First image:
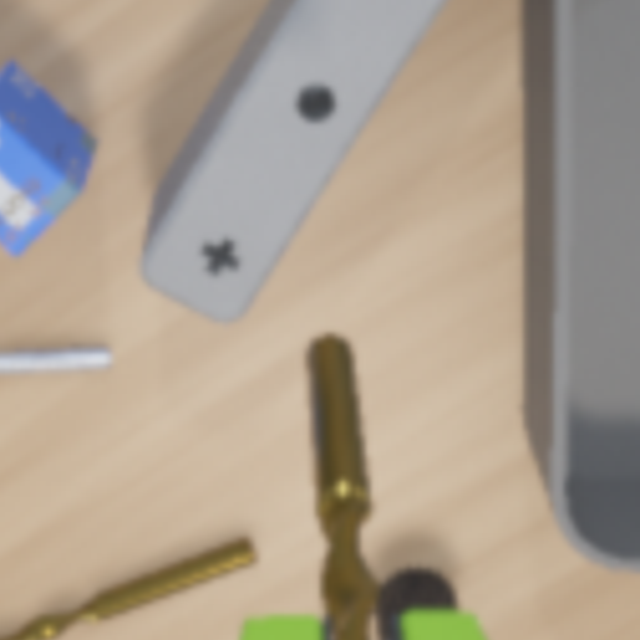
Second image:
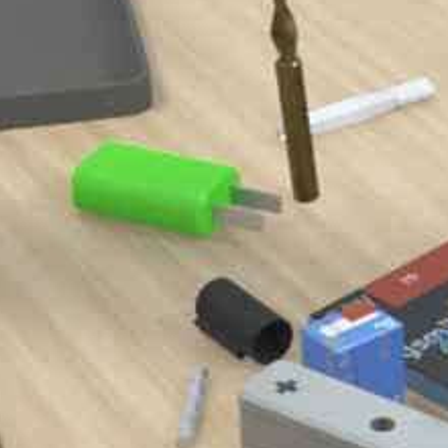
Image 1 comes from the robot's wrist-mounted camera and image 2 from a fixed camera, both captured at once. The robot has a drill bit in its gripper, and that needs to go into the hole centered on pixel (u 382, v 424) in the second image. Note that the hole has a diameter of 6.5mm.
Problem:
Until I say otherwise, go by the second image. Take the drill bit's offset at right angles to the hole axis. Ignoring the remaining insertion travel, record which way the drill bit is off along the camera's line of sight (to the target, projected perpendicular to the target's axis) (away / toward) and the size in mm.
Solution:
Away, 2.7 mm

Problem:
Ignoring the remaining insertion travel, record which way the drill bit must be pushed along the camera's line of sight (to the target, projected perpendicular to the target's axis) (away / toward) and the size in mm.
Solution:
Toward, 2.7 mm

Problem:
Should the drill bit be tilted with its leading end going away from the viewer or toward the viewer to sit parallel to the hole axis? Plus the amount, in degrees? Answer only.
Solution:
1° away

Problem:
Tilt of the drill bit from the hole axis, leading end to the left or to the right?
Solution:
right

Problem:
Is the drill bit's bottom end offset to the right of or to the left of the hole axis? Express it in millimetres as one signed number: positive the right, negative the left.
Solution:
-16.7

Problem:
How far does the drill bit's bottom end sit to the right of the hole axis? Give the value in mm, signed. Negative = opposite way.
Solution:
-16.7
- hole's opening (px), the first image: (316, 103)
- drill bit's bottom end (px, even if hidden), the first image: (329, 353)
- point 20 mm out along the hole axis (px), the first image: (321, 135)
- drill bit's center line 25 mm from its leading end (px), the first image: (339, 457)
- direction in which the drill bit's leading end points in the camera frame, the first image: [-0.03, -0.64, 0.77]
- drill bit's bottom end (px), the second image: (306, 198)
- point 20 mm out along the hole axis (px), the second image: (381, 356)
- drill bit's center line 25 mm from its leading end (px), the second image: (293, 103)
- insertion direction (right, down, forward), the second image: [0.03, 0.84, 0.54]
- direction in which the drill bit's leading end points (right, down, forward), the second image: [0.12, 0.84, 0.53]
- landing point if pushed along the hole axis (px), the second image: (315, 420)
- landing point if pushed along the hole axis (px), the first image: (311, 203)

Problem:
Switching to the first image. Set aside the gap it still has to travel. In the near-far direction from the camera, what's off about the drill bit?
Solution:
It's too far from the camera.

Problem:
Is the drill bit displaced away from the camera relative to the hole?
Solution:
Yes
